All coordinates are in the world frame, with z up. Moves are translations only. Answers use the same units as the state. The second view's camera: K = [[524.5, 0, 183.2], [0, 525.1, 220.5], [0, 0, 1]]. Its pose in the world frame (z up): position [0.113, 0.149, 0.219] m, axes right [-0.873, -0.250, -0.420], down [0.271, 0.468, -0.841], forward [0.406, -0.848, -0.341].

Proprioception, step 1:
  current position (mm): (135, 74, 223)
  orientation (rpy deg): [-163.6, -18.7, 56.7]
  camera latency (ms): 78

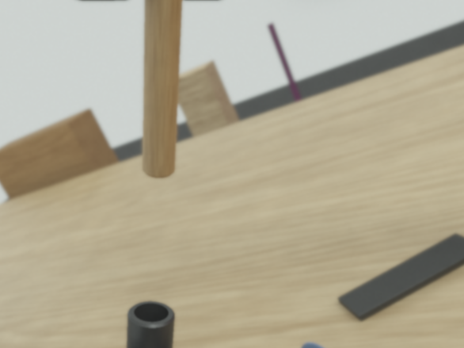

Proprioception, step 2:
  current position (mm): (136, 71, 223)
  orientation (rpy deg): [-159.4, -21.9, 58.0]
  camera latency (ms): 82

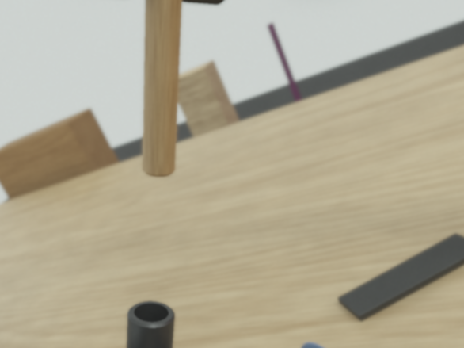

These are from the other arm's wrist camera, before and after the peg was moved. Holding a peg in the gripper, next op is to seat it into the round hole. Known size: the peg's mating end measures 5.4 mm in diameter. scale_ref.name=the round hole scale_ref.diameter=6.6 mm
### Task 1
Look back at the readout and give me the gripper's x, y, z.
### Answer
(136, 71, 223)
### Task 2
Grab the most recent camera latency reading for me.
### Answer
82 ms
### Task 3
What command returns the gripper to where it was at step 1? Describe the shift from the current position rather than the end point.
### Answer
(-1, 3, 0)
